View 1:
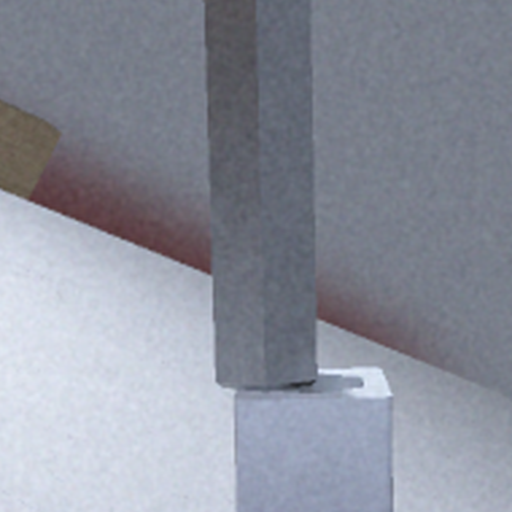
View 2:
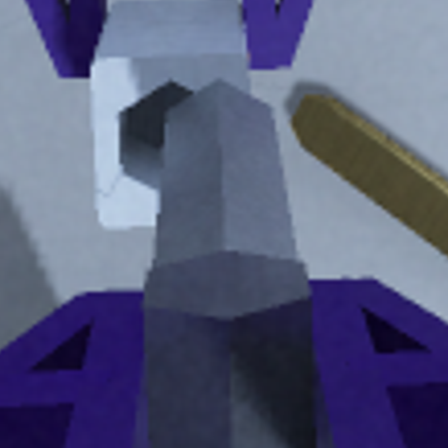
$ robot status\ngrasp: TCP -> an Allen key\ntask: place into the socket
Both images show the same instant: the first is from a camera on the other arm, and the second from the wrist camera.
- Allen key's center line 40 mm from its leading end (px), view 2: (229, 357)
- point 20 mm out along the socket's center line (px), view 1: (308, 129)
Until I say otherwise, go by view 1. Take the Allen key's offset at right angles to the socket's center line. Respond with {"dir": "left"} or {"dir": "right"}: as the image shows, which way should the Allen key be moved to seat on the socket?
{"dir": "right"}
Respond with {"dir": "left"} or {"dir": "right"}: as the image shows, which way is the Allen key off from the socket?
{"dir": "left"}
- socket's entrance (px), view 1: (312, 382)
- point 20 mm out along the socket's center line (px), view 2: (167, 230)
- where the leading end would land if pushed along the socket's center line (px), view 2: (220, 135)
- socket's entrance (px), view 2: (173, 140)
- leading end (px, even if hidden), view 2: (220, 136)
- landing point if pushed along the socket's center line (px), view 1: (267, 384)
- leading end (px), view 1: (267, 382)
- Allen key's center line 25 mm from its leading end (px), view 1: (260, 62)
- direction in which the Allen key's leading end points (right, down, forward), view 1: [0.01, 0.99, 0.11]
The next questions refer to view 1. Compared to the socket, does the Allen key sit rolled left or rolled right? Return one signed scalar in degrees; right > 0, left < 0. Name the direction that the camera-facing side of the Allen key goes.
0
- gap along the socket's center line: 0.2 mm
